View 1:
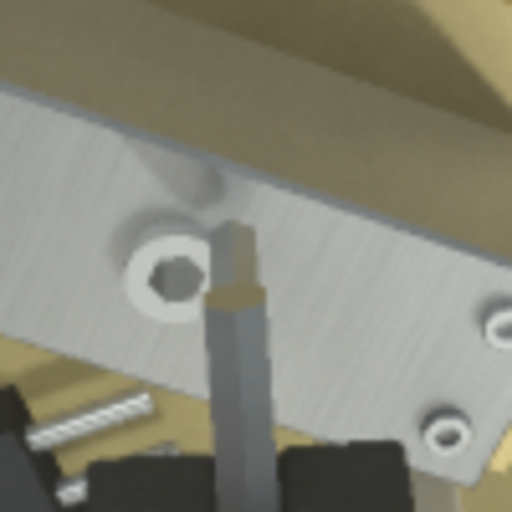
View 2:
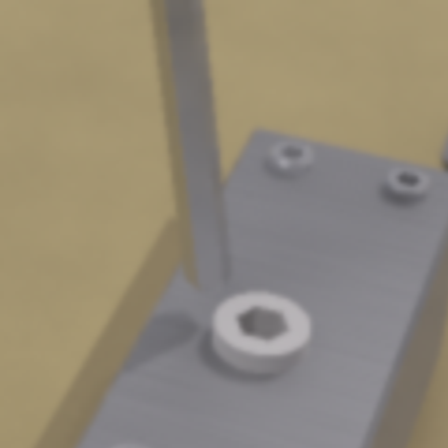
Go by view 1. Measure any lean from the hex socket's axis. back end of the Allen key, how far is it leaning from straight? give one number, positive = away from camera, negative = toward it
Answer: -9°

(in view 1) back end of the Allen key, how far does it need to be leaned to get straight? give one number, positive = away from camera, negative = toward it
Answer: +9°

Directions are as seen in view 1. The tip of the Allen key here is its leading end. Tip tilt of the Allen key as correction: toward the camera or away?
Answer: As correction, the tip should be tilted 9° toward the camera.

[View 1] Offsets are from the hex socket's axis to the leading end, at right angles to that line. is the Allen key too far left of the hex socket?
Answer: no

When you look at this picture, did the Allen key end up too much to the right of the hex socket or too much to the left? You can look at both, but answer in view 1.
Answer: right

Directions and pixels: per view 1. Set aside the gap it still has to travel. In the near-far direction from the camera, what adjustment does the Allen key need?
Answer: Move it farther from the camera.

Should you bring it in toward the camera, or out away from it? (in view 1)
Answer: Out away from it

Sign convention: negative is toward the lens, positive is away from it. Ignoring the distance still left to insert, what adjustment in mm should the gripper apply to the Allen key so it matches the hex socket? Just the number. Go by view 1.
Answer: 4.2
